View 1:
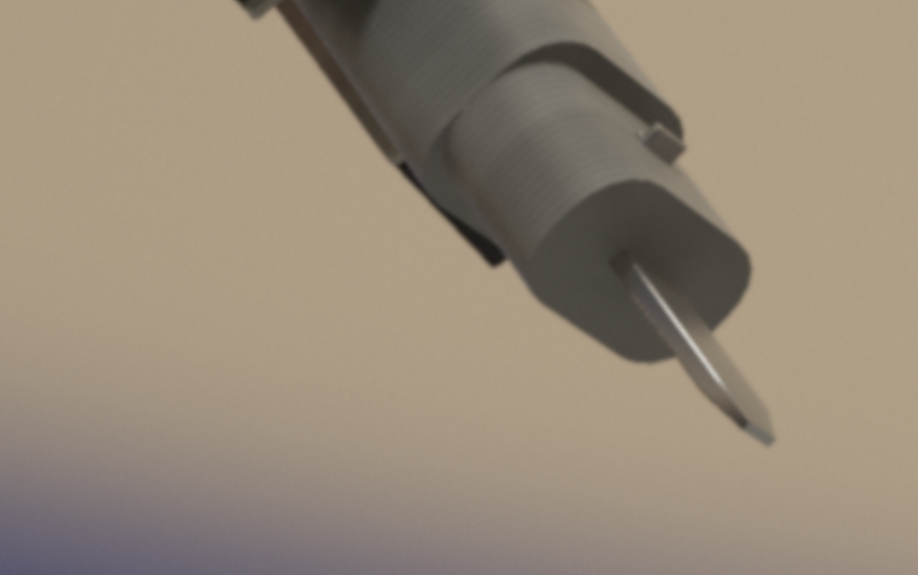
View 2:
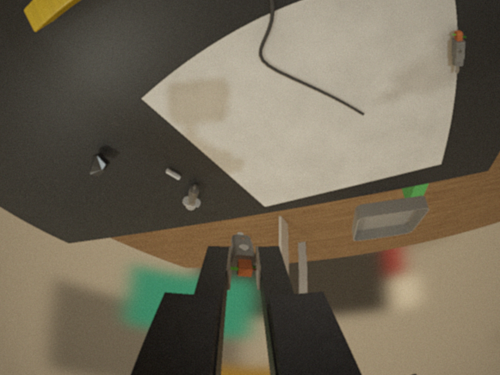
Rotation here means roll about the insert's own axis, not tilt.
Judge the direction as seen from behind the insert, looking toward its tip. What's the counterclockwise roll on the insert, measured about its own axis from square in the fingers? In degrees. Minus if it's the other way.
-9

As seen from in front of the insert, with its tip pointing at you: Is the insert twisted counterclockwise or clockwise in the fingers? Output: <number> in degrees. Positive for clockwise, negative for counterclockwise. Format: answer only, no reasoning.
-9

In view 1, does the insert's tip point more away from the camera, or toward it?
toward

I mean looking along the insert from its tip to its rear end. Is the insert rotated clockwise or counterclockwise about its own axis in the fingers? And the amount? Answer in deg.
counterclockwise, 9 deg

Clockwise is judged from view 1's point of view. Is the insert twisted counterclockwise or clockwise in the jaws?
counterclockwise
